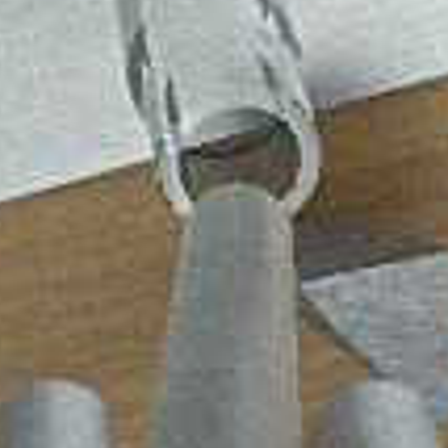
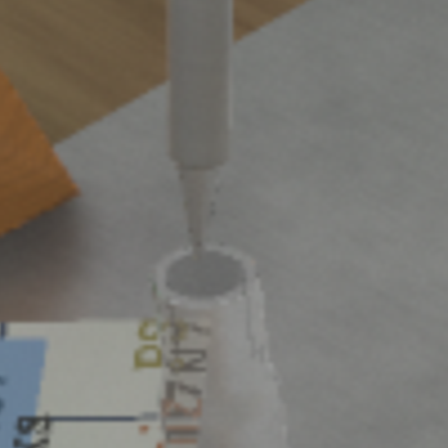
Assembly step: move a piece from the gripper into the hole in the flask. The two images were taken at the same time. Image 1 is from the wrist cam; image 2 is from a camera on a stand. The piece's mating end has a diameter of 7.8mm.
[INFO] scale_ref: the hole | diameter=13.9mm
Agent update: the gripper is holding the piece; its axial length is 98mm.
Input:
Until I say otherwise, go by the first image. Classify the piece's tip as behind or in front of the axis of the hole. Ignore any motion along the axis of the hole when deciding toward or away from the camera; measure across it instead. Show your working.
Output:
The first image: tip at [241, 183], hole at [239, 163]
The second image: tip at [198, 260], hole at [204, 274]
Let g be the gap along the axis, d the offset away from the first image's camera, and s the offset to the right in the first image
s ≈ -0.3 mm
In the first image it looks 2.2 mm out along the axis: 0.45 g + 0.89 d = 2.2
In the second image it looks 2.5 mm out along the axis: 0.8 g - 0.38 d - 0.46 s = 2.5
Solving: g = 3.3 mm, d = 0.8 mm
Final answer: Behind
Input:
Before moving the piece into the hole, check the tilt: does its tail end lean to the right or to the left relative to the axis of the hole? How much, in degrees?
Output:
5° left
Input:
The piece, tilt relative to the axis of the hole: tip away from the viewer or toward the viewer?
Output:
Away
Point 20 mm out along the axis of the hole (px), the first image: [262, 249]
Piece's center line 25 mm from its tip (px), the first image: [236, 251]
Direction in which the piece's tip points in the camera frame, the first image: [0.14, -0.35, 0.93]
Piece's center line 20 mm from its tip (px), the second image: [199, 154]
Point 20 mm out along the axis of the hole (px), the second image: [193, 181]
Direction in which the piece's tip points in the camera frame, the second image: [-0.12, 0.86, 0.50]
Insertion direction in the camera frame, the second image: [-0.05, 0.72, 0.69]
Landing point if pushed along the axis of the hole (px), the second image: [200, 276]
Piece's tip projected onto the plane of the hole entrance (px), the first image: [238, 170]
